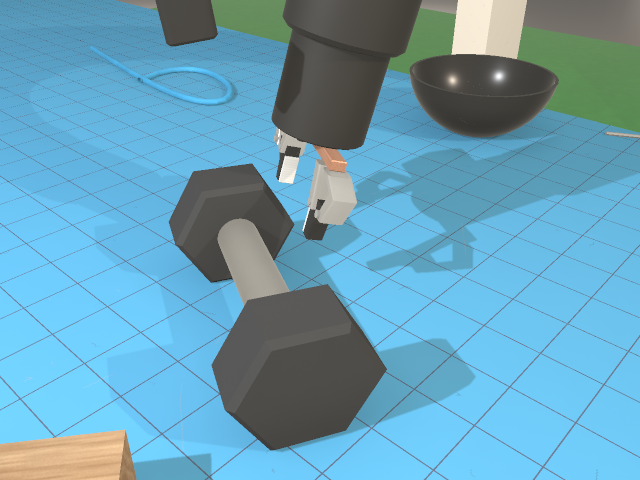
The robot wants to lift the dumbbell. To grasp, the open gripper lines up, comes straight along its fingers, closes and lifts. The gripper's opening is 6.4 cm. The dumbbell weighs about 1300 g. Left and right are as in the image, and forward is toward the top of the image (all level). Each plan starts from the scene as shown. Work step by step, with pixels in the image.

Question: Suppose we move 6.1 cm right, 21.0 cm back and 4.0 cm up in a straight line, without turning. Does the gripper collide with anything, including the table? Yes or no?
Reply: Path of the gripper's tip: (297, 205) to (477, 424)
Height above the table: 3.9 cm to 7.8 cm
Nothing is in the way.
Answer: No

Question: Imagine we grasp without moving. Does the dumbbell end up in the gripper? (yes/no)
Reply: Open fingertips: (285, 183) and (310, 231)
Their height above the table: 3.9 cm
Way in: clear.
Between the pads: nothing. They close 0.5 cm to the side of it.
Answer: no

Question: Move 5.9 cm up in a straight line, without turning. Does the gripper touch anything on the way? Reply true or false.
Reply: Path of the gripper's tip: (297, 205) to (296, 113)
Height above the table: 3.9 cm to 9.8 cm
Nothing is in the way.
Answer: false
